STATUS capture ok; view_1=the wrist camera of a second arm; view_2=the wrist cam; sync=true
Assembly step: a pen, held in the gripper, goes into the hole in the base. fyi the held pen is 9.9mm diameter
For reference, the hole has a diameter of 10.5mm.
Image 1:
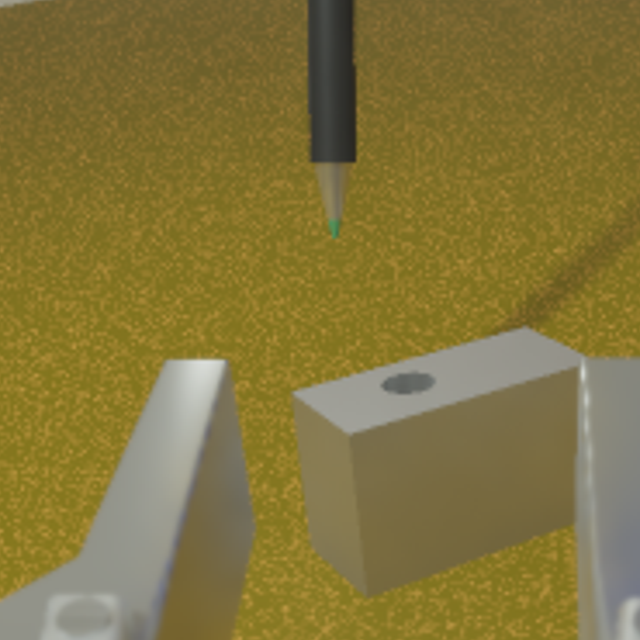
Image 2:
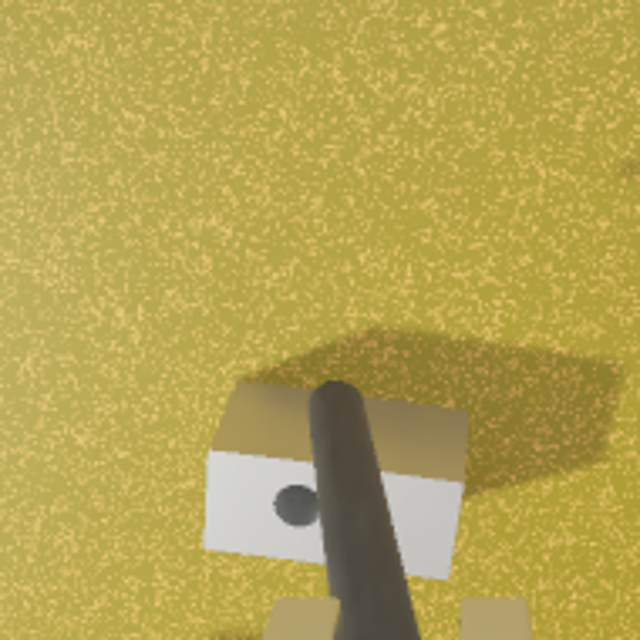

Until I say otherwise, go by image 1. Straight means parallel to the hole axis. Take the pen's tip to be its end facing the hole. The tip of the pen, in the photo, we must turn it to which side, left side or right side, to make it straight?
right
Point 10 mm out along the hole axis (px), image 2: (291, 530)
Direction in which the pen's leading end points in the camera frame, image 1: [0.01, 0.98, 0.20]
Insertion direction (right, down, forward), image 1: [0.04, 0.91, 0.41]
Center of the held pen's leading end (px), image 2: (331, 381)
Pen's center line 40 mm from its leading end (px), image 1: (331, 48)
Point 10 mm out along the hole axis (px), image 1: (404, 333)
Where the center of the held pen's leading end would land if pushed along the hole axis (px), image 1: (343, 322)
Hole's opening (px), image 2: (298, 506)
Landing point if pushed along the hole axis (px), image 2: (342, 340)
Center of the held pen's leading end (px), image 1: (335, 238)
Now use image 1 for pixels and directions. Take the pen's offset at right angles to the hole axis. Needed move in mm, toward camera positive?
38 mm
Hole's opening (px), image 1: (408, 383)
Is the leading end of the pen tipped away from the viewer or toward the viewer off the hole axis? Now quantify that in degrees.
Toward, 13°
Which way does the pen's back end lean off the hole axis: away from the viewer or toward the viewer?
Away
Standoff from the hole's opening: 19 mm
